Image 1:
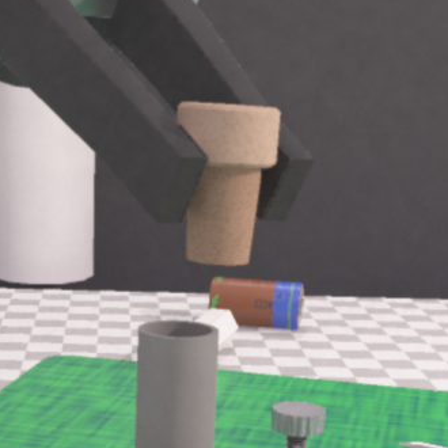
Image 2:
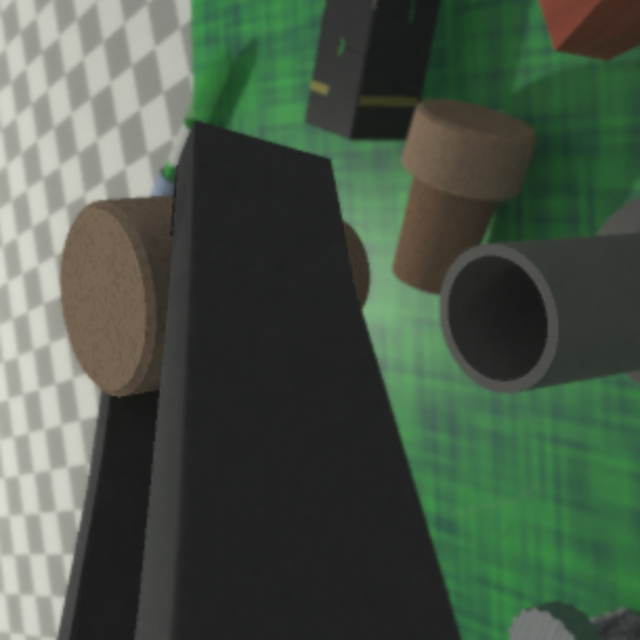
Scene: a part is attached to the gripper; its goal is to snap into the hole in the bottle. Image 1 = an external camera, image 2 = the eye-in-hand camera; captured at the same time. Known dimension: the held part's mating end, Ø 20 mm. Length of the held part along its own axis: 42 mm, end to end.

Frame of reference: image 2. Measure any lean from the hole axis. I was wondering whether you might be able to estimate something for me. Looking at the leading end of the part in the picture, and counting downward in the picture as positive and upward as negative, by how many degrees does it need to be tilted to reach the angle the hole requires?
+2°
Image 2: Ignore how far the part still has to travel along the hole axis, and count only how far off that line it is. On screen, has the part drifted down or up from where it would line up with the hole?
Up
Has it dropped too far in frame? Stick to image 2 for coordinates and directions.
No
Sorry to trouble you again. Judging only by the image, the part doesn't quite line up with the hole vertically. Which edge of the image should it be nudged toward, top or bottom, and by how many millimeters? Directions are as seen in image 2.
Bottom, 10.3 mm
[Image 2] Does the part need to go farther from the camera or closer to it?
Closer to the camera, by 11.0 mm.
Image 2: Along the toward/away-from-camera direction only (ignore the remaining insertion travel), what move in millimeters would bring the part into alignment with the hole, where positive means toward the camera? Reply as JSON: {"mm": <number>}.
{"mm": 11.0}
